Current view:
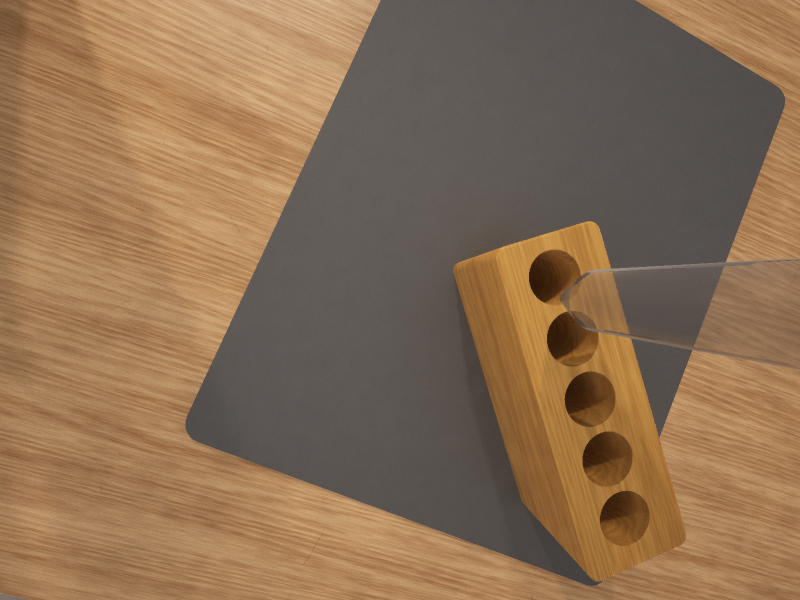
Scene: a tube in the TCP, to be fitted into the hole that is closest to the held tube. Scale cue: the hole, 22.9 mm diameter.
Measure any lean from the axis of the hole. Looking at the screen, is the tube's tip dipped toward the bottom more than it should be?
No

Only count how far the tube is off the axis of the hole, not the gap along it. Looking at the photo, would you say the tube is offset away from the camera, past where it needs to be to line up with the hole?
No

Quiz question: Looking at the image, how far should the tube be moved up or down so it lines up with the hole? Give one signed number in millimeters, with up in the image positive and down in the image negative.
+8.6 mm
